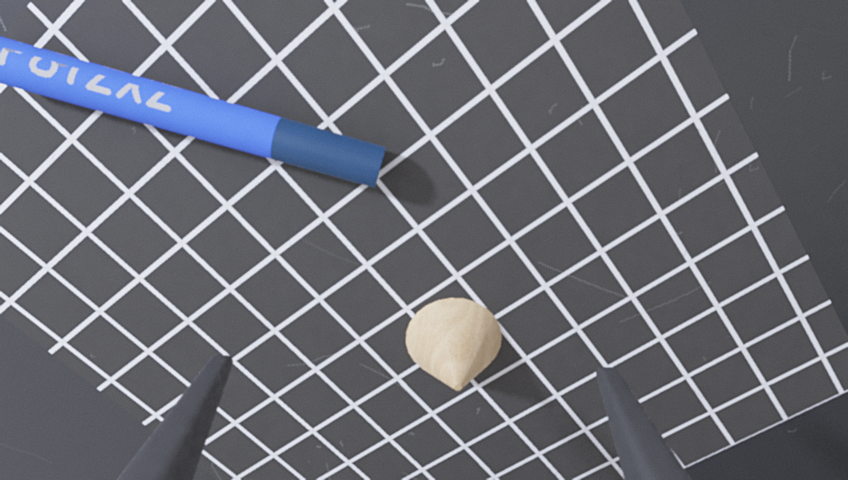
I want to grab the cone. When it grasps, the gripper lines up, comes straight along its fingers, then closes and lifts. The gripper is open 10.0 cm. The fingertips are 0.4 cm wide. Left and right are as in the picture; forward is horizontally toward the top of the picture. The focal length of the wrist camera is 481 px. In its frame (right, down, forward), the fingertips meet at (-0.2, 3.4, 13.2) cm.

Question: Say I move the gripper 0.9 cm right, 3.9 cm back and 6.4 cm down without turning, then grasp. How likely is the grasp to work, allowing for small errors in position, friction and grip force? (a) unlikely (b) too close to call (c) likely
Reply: a
